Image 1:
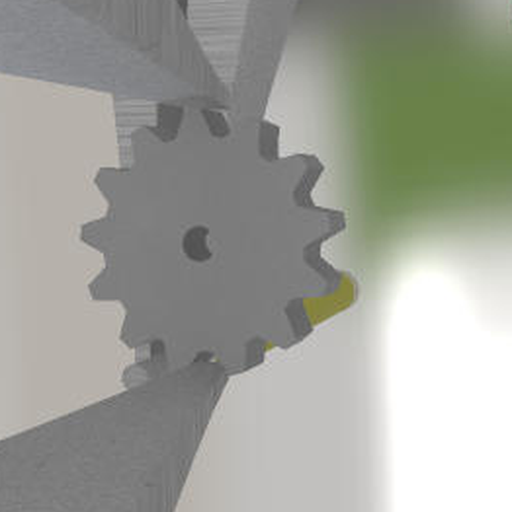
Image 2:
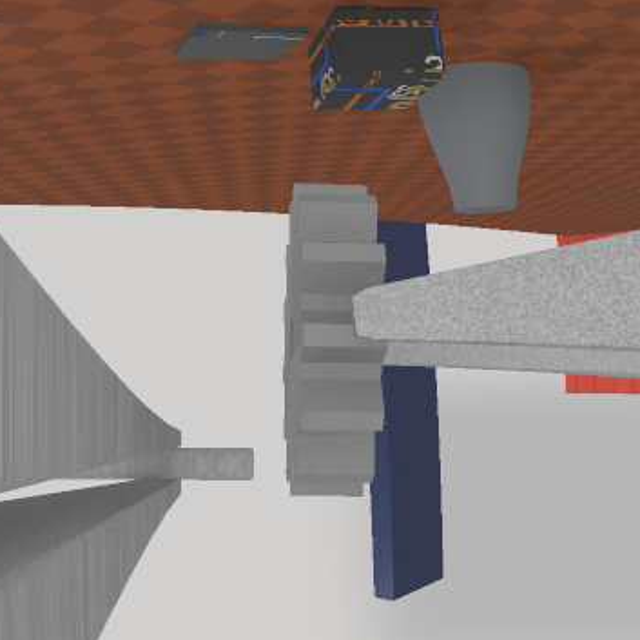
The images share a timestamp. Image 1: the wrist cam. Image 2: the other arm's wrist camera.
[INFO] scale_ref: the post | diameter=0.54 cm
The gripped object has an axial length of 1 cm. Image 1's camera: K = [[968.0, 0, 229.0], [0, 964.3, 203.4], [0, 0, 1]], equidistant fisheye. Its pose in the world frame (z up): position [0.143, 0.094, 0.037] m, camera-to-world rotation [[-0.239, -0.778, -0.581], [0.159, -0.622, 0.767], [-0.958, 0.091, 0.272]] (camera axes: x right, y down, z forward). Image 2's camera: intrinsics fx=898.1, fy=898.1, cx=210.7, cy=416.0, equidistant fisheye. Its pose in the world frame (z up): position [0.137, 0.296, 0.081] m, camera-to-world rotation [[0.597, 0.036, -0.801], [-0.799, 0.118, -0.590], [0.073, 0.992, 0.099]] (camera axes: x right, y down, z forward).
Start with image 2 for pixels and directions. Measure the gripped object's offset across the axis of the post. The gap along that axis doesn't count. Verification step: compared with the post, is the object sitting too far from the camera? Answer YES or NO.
NO
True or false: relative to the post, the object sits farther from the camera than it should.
False
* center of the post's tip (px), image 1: (134, 379)
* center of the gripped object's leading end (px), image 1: (221, 240)
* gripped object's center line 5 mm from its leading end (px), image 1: (210, 242)
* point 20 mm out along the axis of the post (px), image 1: (81, 401)
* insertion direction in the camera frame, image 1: [0.34, -0.02, 0.94]
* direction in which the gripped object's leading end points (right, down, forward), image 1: [0.35, -0.01, 0.94]
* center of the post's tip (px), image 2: (253, 463)
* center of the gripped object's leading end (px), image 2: (291, 339)
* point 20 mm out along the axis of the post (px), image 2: (372, 463)
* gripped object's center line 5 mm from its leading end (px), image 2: (327, 340)
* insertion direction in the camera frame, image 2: [-1.00, 0.00, 0.02]
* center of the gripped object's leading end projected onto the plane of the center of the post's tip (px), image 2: (258, 339)
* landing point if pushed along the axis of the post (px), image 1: (231, 239)
